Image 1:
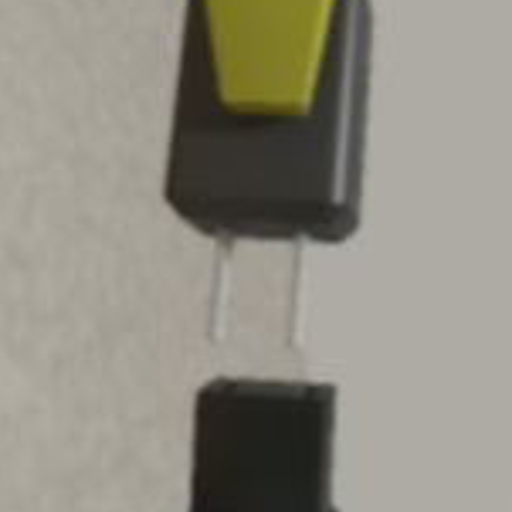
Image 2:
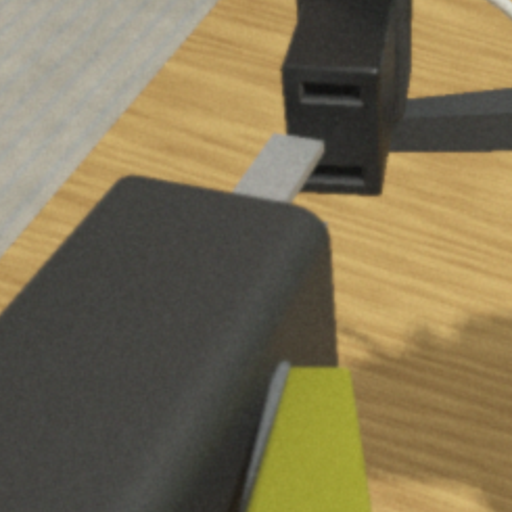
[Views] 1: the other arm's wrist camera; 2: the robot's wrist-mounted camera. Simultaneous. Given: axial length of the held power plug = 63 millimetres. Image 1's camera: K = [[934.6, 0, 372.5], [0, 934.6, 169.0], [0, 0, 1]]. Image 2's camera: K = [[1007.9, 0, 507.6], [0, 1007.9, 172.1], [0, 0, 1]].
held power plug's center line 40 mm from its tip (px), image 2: (147, 430)
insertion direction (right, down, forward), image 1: [-0.04, 1.00, -0.04]
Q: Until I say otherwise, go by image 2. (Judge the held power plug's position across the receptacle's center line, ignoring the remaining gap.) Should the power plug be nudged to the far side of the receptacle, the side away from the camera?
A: No
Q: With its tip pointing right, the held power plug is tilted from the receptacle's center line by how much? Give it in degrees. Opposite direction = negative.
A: 12
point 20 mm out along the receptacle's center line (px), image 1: (274, 257)
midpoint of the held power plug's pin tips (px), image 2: (303, 181)
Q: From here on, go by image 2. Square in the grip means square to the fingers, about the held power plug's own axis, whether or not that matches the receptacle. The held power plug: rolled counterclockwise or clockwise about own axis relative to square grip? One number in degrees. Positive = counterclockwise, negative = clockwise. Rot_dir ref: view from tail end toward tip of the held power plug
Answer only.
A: -4
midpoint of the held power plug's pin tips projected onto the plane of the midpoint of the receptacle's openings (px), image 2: (310, 154)
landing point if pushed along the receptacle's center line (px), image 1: (251, 381)
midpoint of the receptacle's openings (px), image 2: (333, 135)
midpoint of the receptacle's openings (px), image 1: (268, 386)
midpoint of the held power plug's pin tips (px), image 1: (253, 345)
